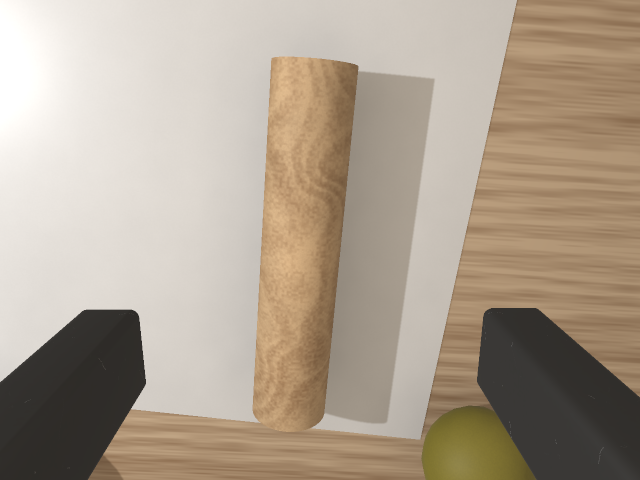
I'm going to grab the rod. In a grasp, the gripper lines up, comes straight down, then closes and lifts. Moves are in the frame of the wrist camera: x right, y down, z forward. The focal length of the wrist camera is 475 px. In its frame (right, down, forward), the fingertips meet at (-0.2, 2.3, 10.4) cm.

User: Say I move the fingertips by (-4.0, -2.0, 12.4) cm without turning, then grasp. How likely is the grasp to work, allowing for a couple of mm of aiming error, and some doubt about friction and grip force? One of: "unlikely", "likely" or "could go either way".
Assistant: unlikely

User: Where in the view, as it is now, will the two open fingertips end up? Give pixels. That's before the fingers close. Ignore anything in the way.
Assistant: (156, 247) and (309, 247)

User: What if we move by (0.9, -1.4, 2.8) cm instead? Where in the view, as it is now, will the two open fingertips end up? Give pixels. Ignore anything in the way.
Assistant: (214, 273) and (478, 272)

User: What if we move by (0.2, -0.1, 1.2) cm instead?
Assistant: (171, 334) and (470, 332)

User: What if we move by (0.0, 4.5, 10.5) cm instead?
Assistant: (232, 395) and (398, 394)

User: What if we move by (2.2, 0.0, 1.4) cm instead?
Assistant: (254, 335) and (549, 334)

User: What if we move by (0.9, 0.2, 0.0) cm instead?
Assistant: (184, 358) and (518, 357)
